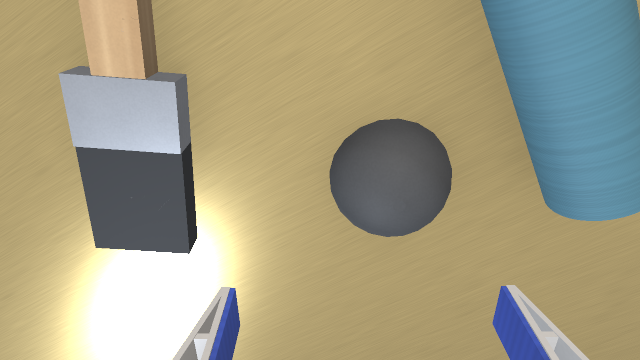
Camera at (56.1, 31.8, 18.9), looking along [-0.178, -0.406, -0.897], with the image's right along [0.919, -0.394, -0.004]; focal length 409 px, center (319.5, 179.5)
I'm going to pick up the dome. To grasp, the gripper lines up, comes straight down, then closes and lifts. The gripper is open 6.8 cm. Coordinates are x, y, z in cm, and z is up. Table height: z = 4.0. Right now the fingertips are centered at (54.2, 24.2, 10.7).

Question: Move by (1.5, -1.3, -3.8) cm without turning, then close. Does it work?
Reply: No.
